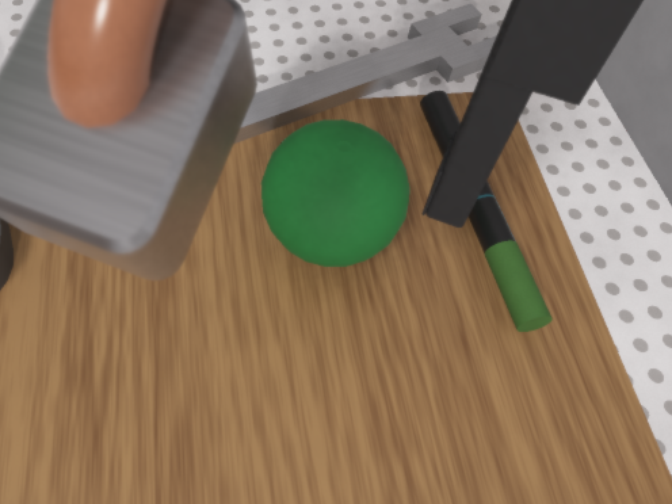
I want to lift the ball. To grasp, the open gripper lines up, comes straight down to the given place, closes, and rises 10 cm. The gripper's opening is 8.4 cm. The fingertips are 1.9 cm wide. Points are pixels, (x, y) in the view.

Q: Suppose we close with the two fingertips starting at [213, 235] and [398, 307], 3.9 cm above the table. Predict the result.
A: The fingers miss it, and close on air.
